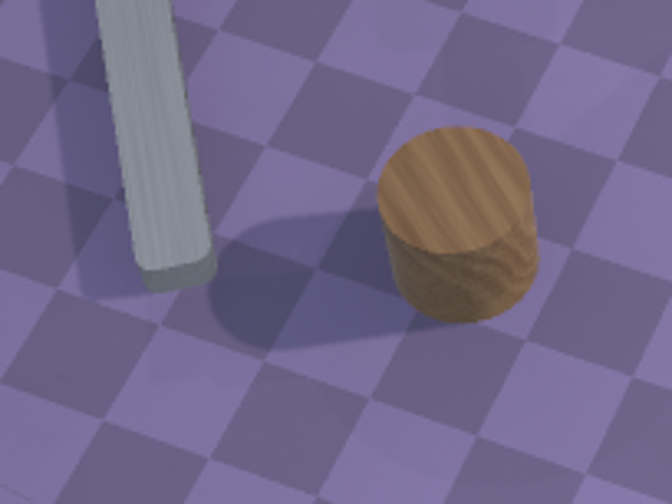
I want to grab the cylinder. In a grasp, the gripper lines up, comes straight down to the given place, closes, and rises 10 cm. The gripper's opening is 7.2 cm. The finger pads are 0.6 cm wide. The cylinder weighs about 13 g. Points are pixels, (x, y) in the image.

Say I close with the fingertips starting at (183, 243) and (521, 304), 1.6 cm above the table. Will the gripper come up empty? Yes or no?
Yes
